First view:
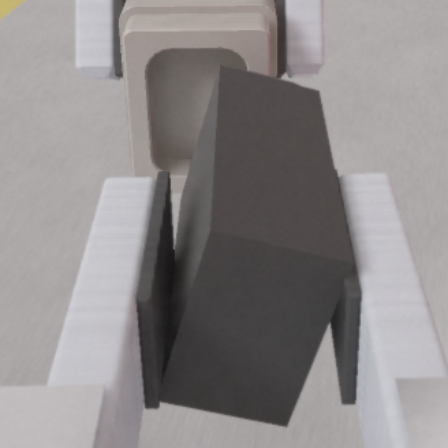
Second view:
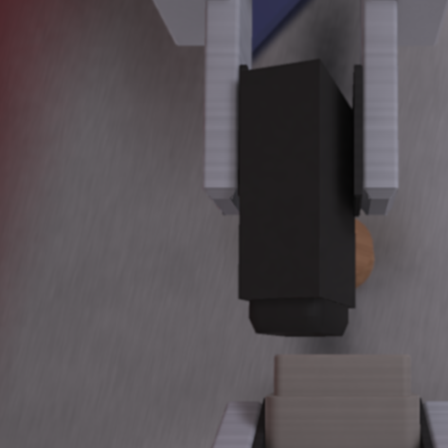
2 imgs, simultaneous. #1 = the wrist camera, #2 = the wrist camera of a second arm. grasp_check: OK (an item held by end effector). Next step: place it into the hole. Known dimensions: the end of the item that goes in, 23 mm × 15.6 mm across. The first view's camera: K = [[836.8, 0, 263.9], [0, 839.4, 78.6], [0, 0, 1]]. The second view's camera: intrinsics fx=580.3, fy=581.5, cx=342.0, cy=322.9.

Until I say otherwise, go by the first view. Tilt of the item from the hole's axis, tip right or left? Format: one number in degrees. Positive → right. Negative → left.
0
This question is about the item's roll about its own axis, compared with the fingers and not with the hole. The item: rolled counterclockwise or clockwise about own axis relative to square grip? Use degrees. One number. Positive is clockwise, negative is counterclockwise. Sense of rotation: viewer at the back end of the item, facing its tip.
17
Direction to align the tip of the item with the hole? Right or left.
left
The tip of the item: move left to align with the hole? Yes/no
yes
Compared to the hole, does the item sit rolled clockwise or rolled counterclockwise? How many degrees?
17° clockwise
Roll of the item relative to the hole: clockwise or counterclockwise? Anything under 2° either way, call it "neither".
clockwise
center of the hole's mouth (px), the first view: (199, 115)
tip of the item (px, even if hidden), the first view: (247, 127)
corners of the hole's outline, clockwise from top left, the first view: (145, 50), (247, 49), (249, 175), (153, 176)
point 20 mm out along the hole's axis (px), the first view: (193, 173)
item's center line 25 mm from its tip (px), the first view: (249, 208)
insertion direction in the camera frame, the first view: [-0.03, -0.41, 0.91]
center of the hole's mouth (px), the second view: (342, 355)
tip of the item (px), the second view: (301, 334)
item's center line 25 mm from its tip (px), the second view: (301, 215)
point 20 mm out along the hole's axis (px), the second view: (342, 259)
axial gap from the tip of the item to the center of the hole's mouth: 0.004 m
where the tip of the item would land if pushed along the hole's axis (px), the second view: (301, 355)
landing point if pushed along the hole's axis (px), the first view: (247, 116)
